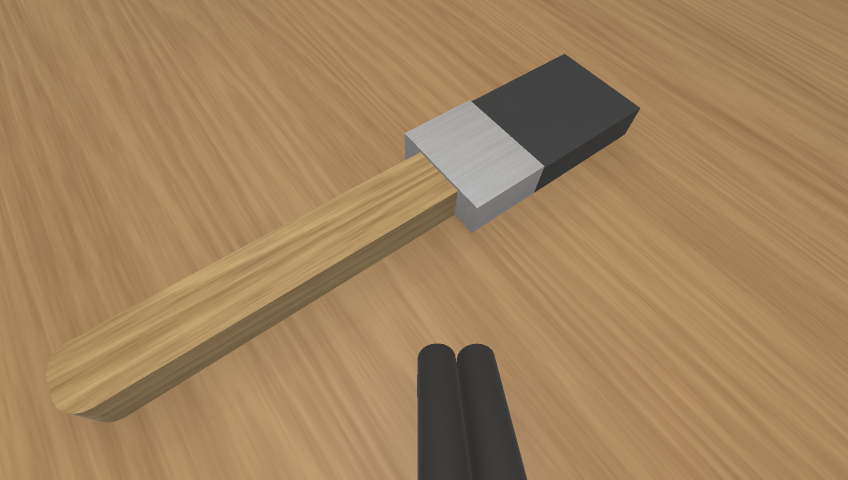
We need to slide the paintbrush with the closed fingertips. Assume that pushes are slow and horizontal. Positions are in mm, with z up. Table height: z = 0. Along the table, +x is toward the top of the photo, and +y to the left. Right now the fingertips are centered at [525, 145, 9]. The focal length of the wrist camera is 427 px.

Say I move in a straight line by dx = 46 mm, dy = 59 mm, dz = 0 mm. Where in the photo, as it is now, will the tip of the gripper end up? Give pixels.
[243, 200]

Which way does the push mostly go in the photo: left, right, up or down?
left

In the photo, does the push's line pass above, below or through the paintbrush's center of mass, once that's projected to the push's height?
Below it

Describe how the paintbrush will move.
It slides, and turns clockwise by about 25° (seen from above).

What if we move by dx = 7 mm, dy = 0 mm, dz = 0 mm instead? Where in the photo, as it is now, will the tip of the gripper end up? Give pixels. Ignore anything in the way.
[453, 332]
